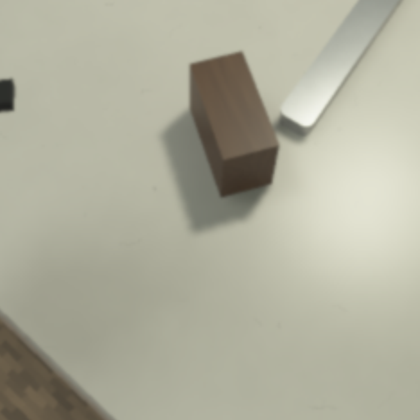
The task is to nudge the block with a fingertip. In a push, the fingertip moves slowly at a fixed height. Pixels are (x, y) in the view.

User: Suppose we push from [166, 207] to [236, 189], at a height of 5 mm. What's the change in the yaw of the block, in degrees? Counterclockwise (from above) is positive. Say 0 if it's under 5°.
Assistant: 41
